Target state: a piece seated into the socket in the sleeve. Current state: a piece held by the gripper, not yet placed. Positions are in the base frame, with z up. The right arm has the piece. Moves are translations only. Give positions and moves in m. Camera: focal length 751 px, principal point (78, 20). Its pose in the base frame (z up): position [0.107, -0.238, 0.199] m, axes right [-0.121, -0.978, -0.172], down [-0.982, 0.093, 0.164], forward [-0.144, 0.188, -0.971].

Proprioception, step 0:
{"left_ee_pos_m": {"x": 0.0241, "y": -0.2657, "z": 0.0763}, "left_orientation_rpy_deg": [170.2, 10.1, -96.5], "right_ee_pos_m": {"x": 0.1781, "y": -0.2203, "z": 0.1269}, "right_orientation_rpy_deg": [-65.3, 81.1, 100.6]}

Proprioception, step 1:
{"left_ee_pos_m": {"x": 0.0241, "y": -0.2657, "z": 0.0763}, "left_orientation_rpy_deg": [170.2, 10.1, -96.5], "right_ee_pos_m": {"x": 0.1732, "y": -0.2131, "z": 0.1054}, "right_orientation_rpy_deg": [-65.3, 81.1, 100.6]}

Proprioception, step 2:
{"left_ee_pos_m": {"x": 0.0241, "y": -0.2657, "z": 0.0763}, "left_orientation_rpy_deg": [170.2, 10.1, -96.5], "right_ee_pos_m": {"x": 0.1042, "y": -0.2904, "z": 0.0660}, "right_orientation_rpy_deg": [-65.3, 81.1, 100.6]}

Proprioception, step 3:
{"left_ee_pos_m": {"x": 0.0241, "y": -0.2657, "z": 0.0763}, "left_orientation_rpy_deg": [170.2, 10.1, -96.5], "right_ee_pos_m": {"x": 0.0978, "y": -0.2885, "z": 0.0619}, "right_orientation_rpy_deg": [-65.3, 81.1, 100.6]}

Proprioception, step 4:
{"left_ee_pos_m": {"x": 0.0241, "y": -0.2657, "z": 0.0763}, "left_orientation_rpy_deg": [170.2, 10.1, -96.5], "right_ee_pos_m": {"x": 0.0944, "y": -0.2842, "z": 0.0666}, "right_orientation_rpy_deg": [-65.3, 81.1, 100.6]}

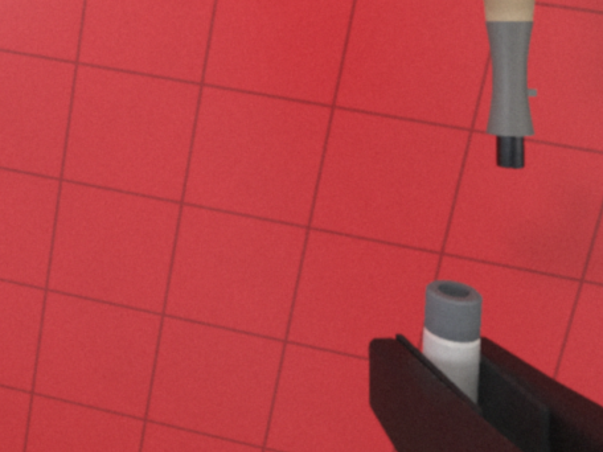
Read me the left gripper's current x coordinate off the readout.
0.0241 m
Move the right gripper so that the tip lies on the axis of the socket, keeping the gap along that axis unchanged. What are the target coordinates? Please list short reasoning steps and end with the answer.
Now at {"x": 0.0944, "y": -0.2842, "z": 0.0666}
Move by {"x": 0.0015, "y": 0.0102, "z": 0.0087}
x: 0.0944 + 0.0015 = 0.0959
y: -0.2842 + 0.0102 = -0.2740
z: 0.0666 + 0.0087 = 0.0753
Final answer: {"x": 0.0959, "y": -0.2740, "z": 0.0753}
